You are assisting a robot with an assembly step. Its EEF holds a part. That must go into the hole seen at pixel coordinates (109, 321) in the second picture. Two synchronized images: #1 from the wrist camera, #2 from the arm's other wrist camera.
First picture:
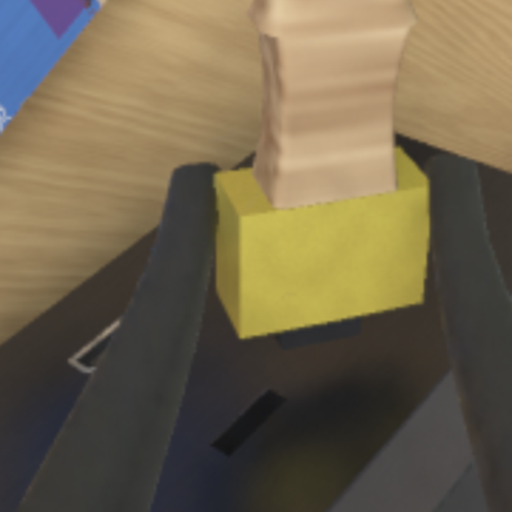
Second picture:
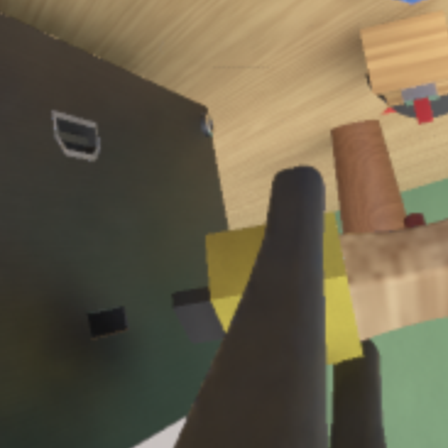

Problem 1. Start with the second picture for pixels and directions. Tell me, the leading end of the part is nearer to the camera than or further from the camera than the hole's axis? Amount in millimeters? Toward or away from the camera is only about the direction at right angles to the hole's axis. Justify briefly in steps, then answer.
The second picture: tip at (181, 319), hole at (109, 321)
The first picture: tip at (317, 337), hole at (249, 420)
Let g be the gap along the axis, d the offset away from the second picture's camera, and s the offset downward in the second picture
s ≈ 1.5 mm
In the second picture it looks 12.0 mm out along the axis: 0.91 g + 0.41 d = 12.0
In the first picture it looks 12.6 mm across the axis (right is positive): 0.75 d + 0.66 s = 12.6
Solving: g = 6.2 mm, d = 15.5 mm
Answer: further, 15.5 mm
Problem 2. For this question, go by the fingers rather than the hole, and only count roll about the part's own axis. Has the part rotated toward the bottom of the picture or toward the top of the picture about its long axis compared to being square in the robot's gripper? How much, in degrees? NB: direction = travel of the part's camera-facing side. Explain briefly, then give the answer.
Across its tip, its midline runs from (181, 312) to (182, 326)
Square in the fingers, that would run from (182, 314) to (181, 324)
So it's rolled about 23° toward the bottom of the picture
Answer: down, 23°
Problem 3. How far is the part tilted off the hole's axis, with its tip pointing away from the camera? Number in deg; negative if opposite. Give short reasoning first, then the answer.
If it were straight, the part would be seen about 70° from end-on
It's seen about 79° from end-on
Its tail end leans 79 - 70 = 9° further from the camera, so its tip points nearer to the camera
Answer: -9
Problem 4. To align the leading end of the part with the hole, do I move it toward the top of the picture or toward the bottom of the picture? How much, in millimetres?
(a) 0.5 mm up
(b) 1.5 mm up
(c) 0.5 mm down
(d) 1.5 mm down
b
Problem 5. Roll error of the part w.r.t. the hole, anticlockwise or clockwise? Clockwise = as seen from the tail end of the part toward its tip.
clockwise
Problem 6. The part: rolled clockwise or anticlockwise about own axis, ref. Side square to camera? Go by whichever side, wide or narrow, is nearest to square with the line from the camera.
clockwise
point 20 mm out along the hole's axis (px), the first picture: (232, 328)
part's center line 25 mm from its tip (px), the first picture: (323, 200)
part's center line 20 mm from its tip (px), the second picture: (299, 298)
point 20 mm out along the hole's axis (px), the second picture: (232, 300)
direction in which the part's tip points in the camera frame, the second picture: [-0.98, 0.18, -0.09]
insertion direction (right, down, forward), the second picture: [-0.97, 0.21, 0.07]
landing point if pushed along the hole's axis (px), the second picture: (148, 324)
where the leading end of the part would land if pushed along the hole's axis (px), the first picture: (320, 364)
